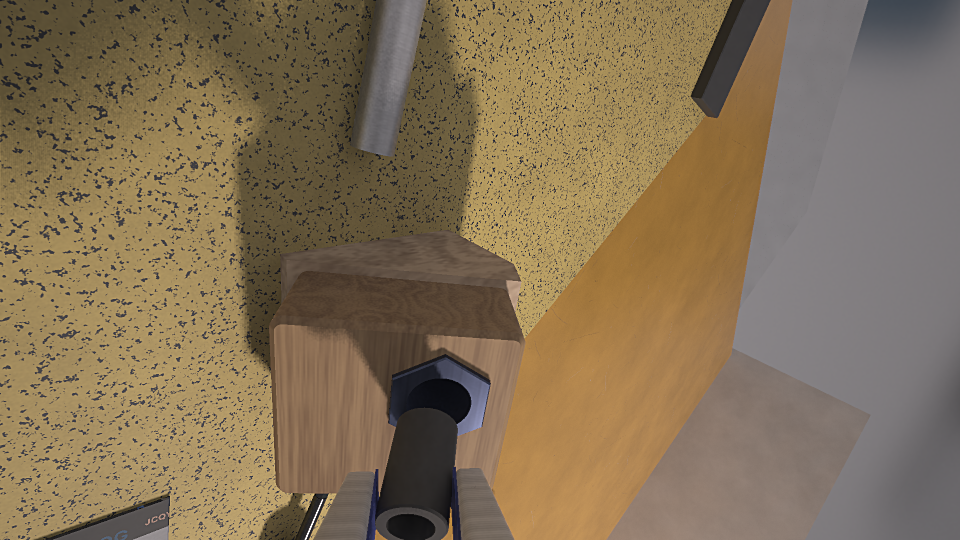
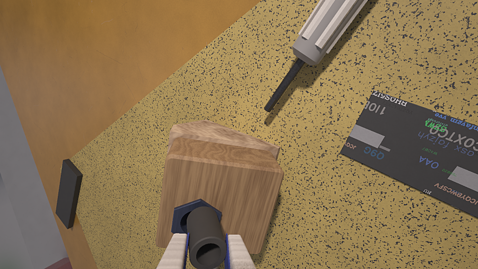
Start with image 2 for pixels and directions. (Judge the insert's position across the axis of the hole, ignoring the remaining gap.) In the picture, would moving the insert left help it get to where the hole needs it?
Yes
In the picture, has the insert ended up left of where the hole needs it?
No
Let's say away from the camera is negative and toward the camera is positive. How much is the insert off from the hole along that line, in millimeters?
+5.2 mm
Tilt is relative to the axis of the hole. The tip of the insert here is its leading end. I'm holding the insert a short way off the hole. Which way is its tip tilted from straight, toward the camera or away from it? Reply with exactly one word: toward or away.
away
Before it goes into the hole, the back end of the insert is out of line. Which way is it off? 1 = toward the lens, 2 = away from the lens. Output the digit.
1
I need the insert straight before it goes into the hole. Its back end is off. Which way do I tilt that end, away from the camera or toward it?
Away from the camera.
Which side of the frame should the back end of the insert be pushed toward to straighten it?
Left
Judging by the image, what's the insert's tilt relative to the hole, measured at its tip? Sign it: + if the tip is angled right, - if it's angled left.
-8°
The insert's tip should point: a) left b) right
b
